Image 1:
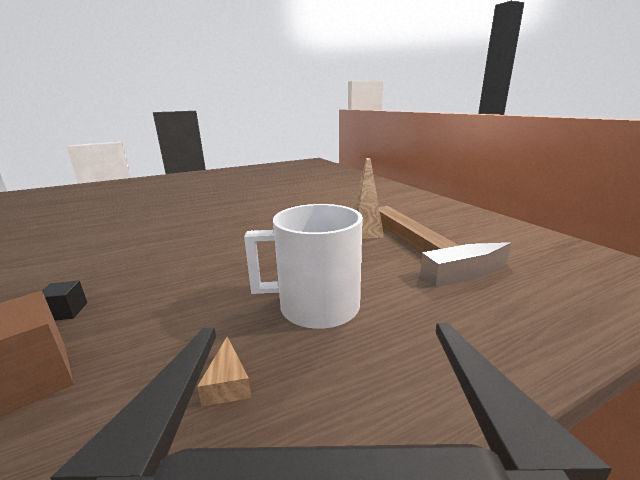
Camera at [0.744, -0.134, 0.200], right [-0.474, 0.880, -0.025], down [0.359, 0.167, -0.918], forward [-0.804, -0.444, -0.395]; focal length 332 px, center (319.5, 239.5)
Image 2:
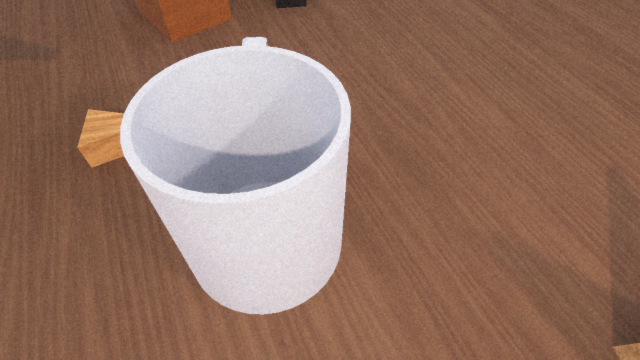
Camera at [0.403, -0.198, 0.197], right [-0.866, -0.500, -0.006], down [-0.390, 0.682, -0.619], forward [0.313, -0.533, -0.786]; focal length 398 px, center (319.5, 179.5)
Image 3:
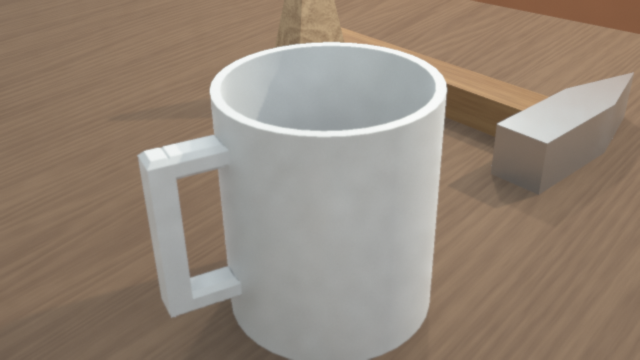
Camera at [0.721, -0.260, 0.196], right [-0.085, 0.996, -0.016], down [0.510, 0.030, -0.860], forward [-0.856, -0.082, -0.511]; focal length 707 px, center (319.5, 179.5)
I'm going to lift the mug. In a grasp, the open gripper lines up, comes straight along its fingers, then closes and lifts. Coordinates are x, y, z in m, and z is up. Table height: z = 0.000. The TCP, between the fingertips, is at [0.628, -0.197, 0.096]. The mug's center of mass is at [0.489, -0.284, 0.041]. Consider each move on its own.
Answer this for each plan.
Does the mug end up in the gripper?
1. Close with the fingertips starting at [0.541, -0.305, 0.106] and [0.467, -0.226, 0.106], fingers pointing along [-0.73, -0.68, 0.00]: No
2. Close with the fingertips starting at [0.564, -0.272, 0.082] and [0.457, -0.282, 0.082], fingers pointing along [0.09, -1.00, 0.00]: No
